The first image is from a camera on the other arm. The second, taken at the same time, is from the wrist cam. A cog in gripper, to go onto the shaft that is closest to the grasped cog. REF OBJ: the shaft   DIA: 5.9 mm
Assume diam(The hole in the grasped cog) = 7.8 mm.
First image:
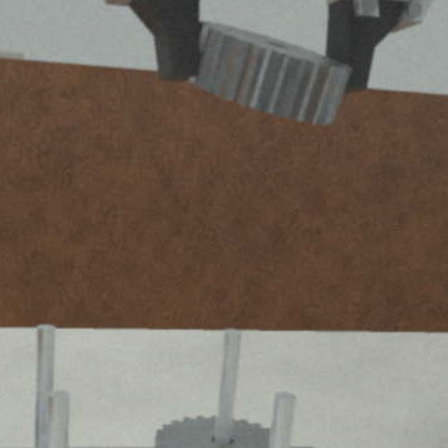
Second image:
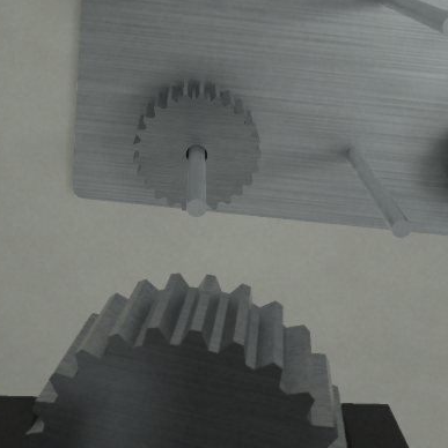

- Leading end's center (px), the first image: (259, 99)
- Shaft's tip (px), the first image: (233, 331)
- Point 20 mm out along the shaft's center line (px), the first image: (238, 272)
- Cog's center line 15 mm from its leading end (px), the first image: (274, 48)
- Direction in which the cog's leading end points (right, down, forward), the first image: [-0.27, 0.86, 0.43]
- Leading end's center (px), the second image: (198, 403)
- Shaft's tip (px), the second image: (196, 208)
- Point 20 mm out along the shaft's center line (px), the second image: (196, 246)
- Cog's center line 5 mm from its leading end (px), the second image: (193, 424)
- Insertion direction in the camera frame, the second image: [0.02, -0.31, 0.95]
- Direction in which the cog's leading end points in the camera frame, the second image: [0.17, -0.15, 0.97]
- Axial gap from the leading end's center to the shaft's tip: 73.9 mm
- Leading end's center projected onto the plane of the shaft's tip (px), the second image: (198, 195)
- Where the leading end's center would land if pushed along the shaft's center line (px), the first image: (236, 335)

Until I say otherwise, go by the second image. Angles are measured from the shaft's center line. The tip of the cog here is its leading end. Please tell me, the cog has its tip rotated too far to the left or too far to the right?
Too far to the right.

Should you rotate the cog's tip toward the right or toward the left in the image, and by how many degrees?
Toward the left, 8.7°

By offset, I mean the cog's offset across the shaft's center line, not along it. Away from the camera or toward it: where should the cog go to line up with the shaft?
Away from it

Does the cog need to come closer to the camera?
No.

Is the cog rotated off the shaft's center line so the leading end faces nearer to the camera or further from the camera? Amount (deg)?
Further, 9.3 deg

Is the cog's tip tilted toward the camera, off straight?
No.

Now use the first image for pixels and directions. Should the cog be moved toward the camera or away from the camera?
away from the camera

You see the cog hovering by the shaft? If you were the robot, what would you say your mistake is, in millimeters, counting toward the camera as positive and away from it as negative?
+4.1 mm
